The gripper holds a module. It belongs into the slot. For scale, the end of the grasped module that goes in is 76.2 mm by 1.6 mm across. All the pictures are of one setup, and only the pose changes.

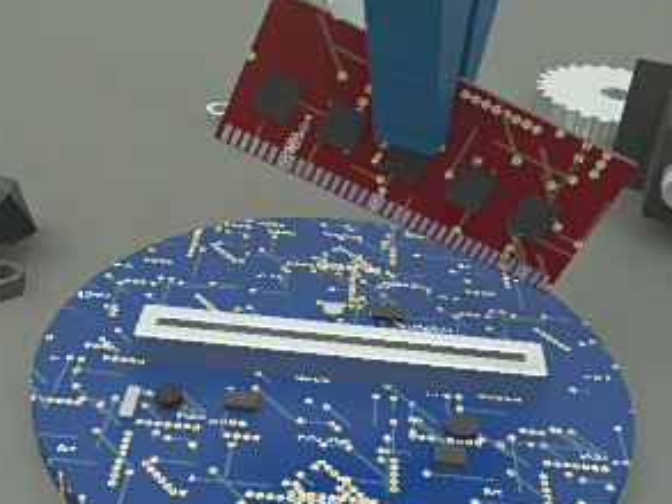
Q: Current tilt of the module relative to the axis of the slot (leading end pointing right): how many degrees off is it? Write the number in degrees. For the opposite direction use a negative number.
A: -20
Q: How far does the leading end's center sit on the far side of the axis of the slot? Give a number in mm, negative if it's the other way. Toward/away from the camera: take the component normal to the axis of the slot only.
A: +12
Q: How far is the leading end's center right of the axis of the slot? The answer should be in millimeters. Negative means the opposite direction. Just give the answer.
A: +6
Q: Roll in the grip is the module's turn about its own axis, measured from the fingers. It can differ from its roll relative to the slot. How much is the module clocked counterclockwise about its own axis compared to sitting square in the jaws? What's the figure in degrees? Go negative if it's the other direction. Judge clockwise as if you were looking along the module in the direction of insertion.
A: +17
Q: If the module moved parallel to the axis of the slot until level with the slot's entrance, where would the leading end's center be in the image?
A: (371, 309)
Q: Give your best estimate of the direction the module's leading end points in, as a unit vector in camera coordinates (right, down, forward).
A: [-0.41, 0.74, 0.53]

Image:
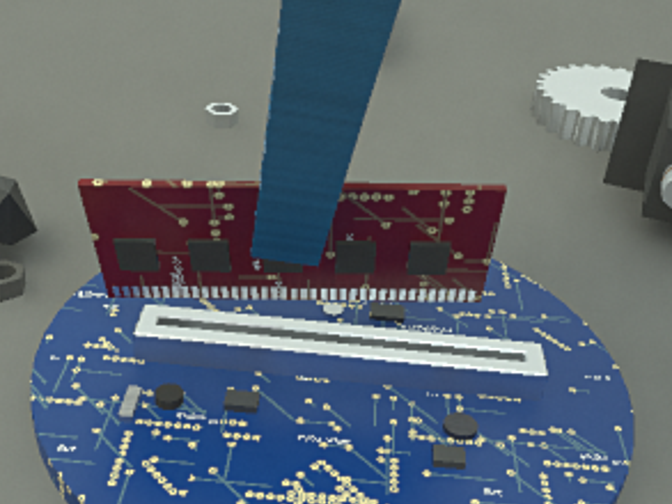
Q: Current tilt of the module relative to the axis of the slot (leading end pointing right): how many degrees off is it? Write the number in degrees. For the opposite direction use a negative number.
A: +3
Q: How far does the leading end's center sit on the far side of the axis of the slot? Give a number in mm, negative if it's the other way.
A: +1
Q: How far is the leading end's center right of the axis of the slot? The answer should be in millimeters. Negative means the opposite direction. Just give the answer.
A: -10
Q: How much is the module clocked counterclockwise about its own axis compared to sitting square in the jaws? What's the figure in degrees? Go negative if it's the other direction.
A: -1
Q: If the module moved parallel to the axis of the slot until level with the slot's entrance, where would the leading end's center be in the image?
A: (292, 330)
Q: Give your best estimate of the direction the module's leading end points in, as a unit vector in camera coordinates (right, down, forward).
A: [-0.01, 0.61, 0.79]

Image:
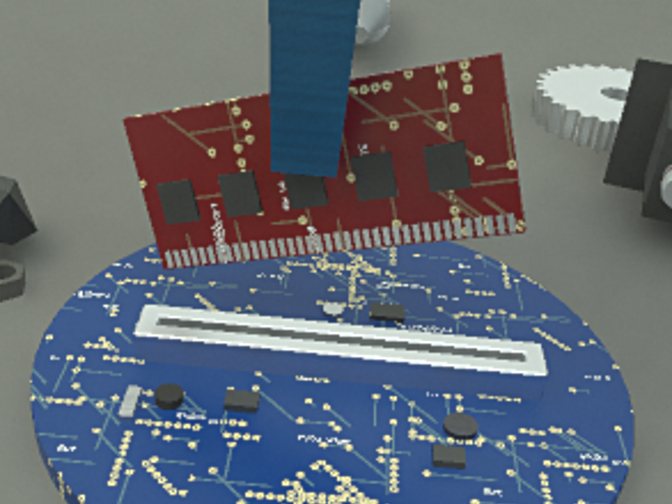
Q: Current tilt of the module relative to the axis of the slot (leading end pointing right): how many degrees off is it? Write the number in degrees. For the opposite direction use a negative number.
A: +17
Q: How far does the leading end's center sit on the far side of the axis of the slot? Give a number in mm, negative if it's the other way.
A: +1
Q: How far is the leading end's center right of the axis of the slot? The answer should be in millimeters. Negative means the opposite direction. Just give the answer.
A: -4
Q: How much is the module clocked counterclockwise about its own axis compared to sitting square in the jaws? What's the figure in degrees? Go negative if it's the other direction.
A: -12
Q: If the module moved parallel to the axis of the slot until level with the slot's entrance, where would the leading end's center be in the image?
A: (324, 332)
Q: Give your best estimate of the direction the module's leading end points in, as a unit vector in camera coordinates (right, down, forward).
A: [0.20, 0.92, 0.32]

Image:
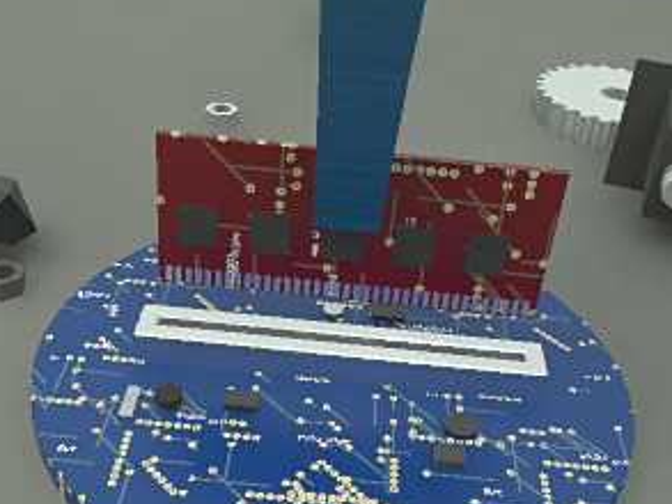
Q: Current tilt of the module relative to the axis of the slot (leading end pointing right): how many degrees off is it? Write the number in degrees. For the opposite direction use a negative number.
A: 0
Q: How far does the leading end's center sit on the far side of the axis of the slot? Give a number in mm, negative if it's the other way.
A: 0
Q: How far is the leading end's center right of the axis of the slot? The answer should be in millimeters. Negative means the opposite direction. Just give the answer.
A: 0
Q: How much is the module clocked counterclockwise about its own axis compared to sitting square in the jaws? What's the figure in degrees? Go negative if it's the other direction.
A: 0
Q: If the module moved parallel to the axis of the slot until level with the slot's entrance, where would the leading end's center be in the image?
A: (341, 338)
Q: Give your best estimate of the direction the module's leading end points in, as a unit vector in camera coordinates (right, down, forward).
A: [-0.08, 0.83, 0.56]

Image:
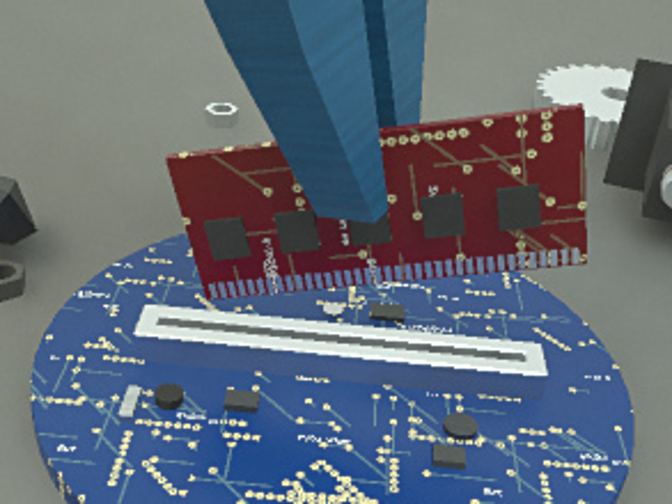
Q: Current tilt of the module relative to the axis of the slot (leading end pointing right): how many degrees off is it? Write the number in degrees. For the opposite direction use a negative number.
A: +14
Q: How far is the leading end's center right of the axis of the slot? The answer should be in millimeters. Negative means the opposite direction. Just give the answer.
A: +8
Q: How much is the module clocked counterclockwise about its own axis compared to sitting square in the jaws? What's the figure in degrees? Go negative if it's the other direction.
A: +25
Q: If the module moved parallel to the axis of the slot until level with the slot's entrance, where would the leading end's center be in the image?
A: (381, 342)
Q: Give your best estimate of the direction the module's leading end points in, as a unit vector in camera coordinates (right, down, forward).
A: [0.17, 0.82, 0.55]
